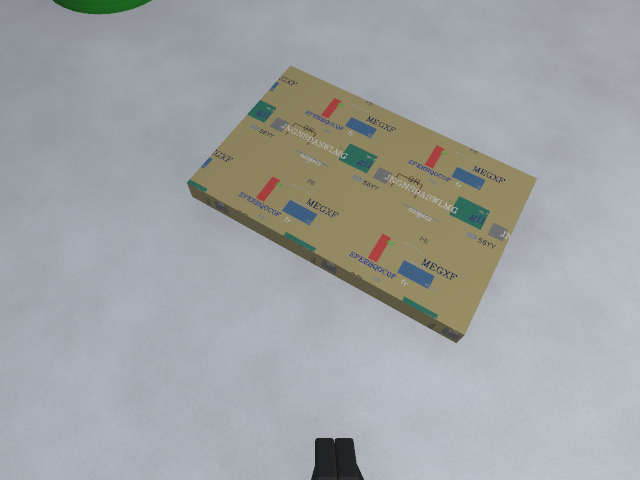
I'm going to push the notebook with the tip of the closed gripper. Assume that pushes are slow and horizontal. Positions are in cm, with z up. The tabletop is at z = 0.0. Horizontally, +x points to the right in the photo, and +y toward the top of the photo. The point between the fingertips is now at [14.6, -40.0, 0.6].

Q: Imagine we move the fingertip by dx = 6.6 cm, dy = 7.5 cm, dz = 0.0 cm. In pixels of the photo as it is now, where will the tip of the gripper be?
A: [492, 248]

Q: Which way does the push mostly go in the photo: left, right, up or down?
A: up

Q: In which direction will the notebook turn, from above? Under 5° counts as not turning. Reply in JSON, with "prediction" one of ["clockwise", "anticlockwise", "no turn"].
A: {"prediction": "anticlockwise"}

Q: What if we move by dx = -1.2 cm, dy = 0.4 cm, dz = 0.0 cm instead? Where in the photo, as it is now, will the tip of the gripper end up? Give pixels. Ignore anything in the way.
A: [298, 432]
